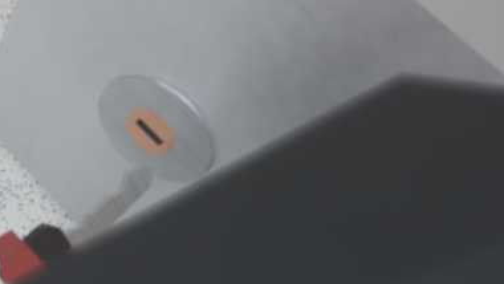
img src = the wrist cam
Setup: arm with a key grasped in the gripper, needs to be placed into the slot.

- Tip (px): [149, 168]
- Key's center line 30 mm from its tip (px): [65, 247]
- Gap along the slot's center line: 4 mm
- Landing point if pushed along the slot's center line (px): [161, 158]
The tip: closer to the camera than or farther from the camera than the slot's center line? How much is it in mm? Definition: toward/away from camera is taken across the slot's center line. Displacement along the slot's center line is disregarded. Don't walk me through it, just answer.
Farther, 4 mm
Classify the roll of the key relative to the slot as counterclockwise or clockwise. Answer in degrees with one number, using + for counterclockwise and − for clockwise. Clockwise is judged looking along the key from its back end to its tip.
-30
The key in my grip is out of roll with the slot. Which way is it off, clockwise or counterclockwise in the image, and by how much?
Clockwise, by 30°.
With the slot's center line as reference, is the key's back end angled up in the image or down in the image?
Down
